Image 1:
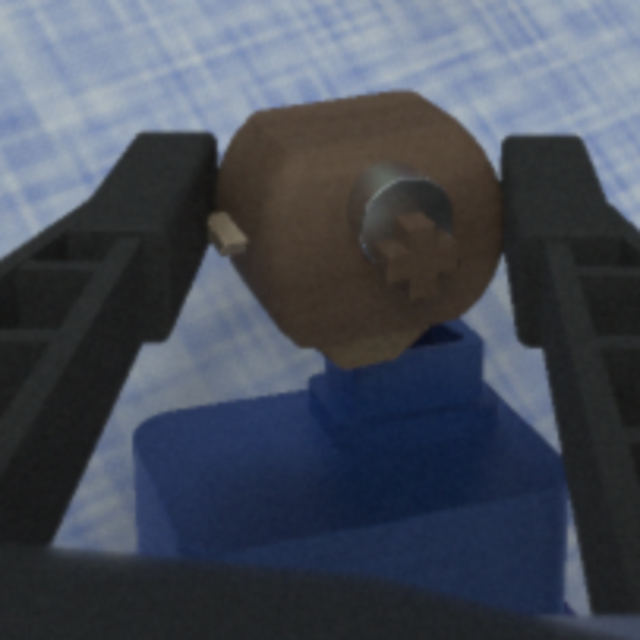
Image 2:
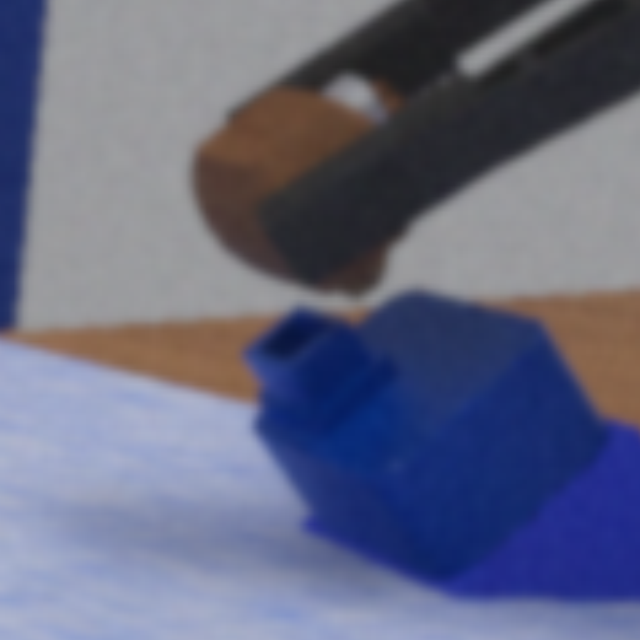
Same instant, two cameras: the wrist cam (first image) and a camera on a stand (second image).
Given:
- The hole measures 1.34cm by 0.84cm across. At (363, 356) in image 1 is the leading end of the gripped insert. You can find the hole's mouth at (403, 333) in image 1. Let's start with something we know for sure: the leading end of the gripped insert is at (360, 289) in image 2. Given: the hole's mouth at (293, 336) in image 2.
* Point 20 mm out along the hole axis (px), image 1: (405, 173)
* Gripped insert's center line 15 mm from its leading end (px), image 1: (358, 232)
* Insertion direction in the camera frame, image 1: [-0.01, 0.96, 0.27]
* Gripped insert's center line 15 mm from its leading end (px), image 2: (309, 202)
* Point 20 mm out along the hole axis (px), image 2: (216, 226)
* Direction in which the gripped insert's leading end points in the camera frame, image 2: [0.46, 0.73, 0.50]
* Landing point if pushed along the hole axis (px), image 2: (368, 302)
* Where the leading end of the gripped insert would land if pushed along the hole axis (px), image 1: (363, 375)
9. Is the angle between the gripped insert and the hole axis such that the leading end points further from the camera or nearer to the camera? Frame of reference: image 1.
Further
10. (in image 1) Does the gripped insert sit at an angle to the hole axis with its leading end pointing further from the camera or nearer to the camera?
Further
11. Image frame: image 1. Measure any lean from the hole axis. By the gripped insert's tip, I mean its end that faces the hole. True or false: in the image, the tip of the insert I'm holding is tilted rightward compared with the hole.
True
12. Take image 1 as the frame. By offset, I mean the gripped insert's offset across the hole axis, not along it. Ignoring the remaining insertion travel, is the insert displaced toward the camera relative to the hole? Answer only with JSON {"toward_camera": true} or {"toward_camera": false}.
{"toward_camera": true}
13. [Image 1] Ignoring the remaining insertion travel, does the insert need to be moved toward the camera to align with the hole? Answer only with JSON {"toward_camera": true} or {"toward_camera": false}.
{"toward_camera": false}
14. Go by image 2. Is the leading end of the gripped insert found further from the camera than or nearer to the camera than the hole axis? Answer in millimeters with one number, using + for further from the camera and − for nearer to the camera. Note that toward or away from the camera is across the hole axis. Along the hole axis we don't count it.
-5
